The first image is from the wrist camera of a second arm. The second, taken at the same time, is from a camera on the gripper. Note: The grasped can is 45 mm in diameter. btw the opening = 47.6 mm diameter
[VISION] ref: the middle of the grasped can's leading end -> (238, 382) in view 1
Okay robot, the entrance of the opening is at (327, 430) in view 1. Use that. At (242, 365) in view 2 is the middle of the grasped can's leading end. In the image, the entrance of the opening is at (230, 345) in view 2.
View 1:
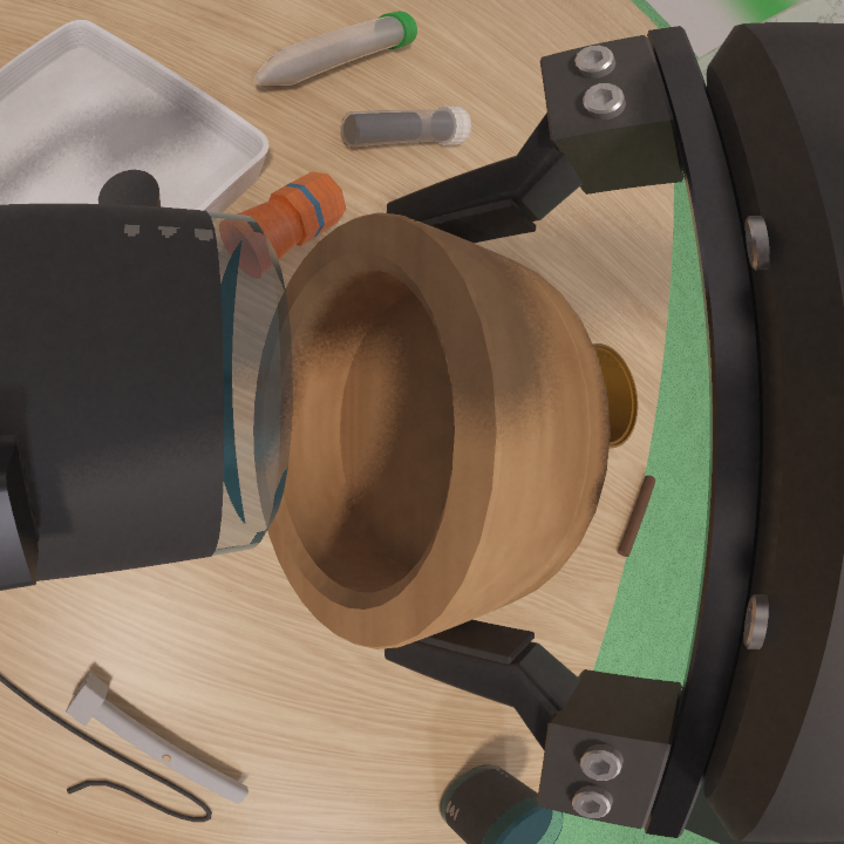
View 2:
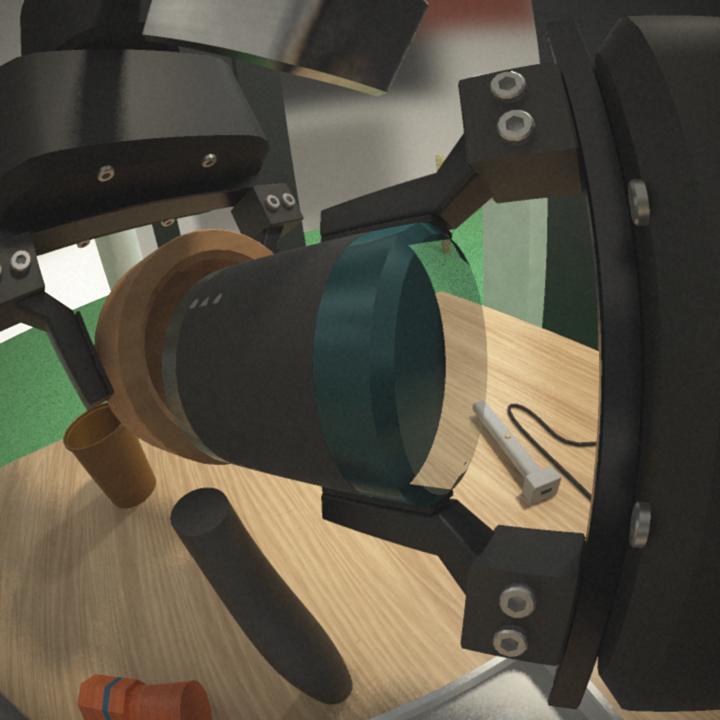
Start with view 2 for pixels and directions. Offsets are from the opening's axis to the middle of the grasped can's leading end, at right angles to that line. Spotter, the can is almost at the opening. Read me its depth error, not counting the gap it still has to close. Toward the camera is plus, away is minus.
+5.2 mm

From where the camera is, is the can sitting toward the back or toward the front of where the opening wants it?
front
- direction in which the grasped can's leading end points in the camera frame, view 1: [0.76, -0.07, 0.64]

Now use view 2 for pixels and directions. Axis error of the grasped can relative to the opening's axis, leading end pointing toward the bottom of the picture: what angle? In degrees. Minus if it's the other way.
-2
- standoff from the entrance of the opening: 12.6 mm

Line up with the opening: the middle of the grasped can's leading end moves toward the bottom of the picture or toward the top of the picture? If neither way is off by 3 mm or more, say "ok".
up

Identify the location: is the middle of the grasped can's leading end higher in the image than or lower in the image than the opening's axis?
lower
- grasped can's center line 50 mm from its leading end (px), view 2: (453, 364)
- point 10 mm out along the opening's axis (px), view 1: (263, 430)
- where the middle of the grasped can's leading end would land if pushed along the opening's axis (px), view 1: (317, 387)
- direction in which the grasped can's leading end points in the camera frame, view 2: [-0.86, 0.00, 0.52]

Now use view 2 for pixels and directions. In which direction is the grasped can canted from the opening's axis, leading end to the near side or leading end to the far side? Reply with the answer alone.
near side
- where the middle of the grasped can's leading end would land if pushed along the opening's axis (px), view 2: (215, 366)
